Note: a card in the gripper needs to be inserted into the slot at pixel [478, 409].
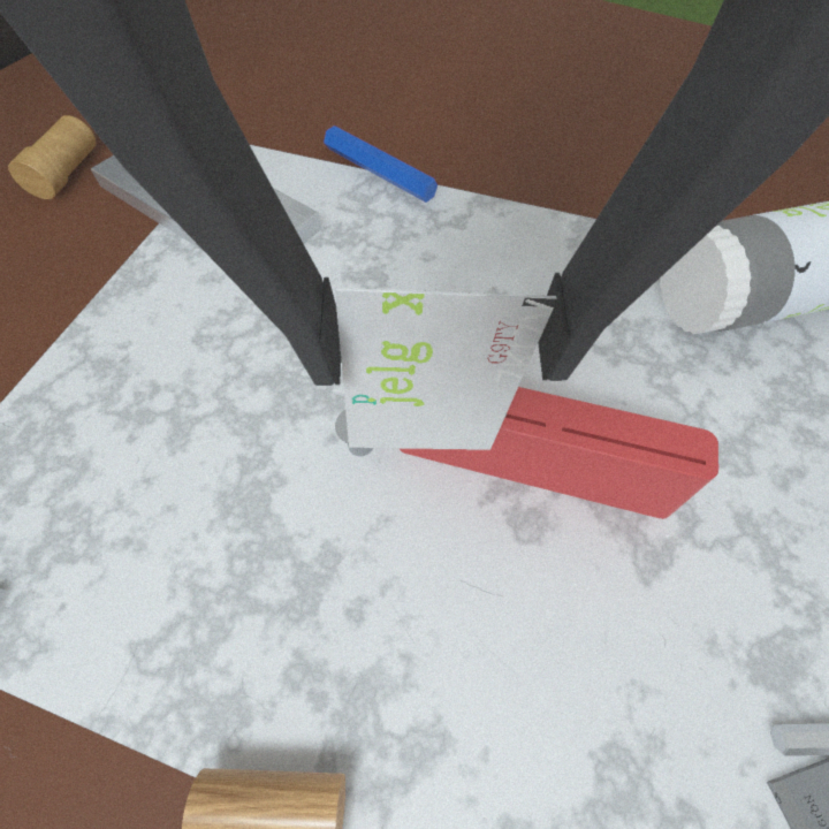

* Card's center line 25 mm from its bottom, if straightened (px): [420, 414]
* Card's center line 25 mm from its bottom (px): [425, 415]
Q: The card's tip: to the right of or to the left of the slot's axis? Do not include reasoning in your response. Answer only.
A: Left
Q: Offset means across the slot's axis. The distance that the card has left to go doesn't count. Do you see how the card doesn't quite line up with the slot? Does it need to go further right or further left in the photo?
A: It needs to go further right.
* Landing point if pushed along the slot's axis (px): [420, 452]
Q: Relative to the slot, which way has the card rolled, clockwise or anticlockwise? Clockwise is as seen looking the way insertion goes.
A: Anticlockwise
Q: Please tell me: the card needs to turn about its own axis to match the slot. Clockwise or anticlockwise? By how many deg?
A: 16.9° clockwise
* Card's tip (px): [420, 447]
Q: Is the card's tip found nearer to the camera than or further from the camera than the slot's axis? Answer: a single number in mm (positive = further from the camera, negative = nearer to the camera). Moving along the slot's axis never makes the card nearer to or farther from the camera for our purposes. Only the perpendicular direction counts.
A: -22
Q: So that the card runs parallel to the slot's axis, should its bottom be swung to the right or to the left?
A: Right
